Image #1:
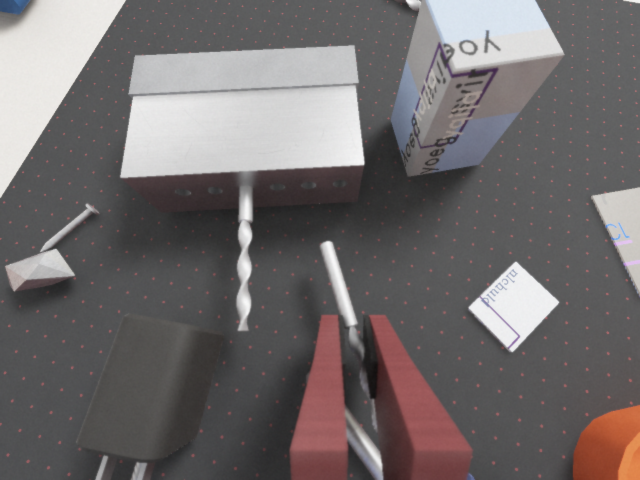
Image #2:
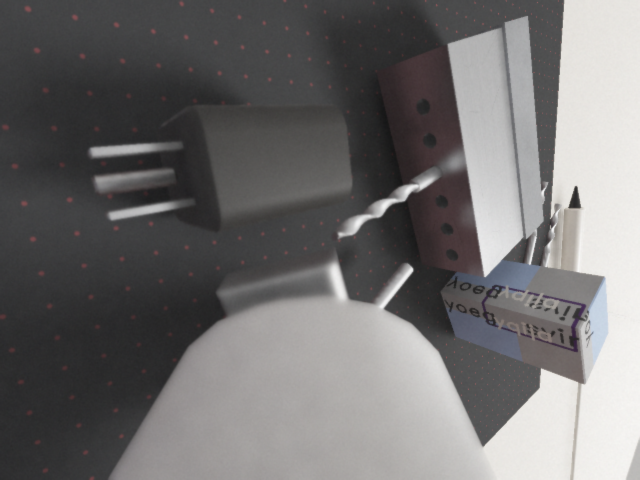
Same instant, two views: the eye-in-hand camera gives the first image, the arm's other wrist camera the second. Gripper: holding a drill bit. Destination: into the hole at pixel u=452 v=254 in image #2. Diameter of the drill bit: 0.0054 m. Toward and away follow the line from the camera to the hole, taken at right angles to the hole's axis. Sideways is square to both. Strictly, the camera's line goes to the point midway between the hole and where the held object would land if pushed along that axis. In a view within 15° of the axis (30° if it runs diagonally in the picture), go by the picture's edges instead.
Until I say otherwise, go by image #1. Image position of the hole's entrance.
(340, 183)
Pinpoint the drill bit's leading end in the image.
(325, 243)
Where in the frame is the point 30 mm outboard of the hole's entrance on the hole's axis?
(345, 251)
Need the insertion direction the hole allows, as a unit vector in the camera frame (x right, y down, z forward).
[-0.06, -0.94, 0.33]
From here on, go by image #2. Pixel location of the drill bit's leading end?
(407, 266)
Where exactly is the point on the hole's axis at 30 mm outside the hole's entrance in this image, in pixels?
(412, 290)
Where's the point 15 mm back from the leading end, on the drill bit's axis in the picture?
(387, 292)
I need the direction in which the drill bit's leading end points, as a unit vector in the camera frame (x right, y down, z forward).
[0.65, -0.65, 0.41]
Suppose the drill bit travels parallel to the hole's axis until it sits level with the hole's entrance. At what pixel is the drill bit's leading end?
(441, 239)
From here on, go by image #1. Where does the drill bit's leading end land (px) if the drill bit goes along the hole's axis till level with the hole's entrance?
(322, 189)
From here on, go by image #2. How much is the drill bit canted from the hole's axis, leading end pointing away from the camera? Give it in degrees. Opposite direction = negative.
-9
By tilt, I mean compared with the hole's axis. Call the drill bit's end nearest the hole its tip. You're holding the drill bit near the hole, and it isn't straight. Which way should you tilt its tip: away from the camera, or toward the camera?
away
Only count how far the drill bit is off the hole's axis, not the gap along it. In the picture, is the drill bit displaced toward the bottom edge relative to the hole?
No
